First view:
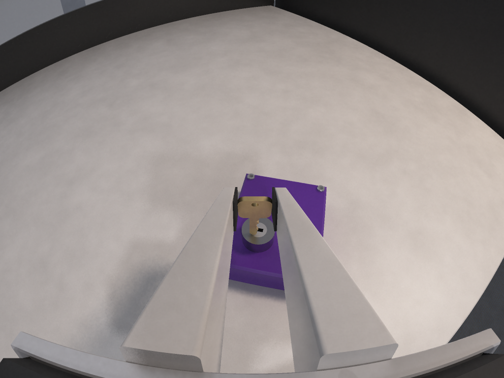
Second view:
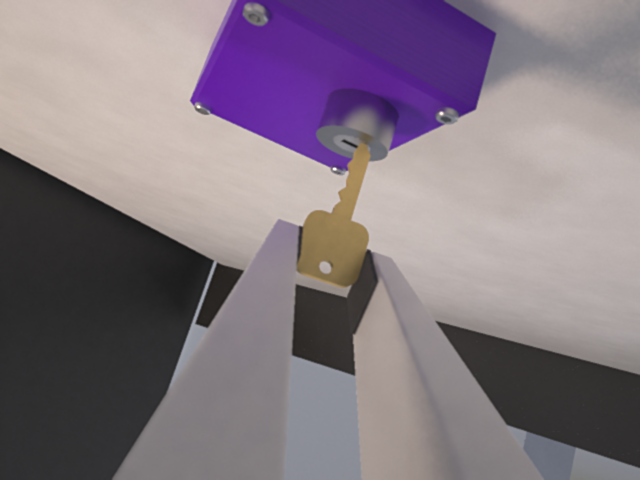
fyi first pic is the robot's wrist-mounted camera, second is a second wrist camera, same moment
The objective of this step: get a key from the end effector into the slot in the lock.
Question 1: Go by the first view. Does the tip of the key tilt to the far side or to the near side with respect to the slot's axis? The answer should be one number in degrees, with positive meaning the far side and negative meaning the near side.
4
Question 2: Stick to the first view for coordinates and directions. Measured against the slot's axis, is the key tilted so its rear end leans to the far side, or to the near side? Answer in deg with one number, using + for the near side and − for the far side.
4
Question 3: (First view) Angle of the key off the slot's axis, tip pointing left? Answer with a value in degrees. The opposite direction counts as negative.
0
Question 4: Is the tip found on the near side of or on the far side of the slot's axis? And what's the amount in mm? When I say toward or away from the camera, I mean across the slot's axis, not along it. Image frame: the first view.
near side, 3 mm
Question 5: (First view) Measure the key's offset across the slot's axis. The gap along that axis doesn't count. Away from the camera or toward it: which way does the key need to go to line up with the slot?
away
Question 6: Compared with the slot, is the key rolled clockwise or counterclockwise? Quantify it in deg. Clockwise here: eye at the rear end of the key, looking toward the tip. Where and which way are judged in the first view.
Hard to tell from this view: probably between 3° counterclockwise and 33° counterclockwise. I'd look again from closer, or from another side.
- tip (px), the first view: (254,233)
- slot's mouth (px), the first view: (258,229)
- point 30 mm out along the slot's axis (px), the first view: (259,204)
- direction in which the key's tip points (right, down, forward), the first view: [-0.01, 0.57, 0.82]
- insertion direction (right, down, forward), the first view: [0.00, 0.63, 0.78]
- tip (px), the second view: (363,145)
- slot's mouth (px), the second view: (351,144)
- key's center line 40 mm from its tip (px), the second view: (325,266)
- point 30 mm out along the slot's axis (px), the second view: (323,233)
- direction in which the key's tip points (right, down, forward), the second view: [0.29, -0.92, 0.27]
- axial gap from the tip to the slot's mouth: 0 mm
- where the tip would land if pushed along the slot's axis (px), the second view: (363,144)
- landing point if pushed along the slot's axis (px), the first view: (254,233)
